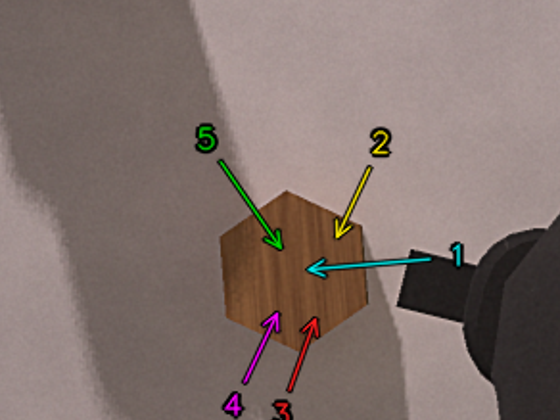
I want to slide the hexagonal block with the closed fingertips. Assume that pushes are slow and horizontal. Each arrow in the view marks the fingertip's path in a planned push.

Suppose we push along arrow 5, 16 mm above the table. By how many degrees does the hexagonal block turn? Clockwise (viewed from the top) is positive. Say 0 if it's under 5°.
0
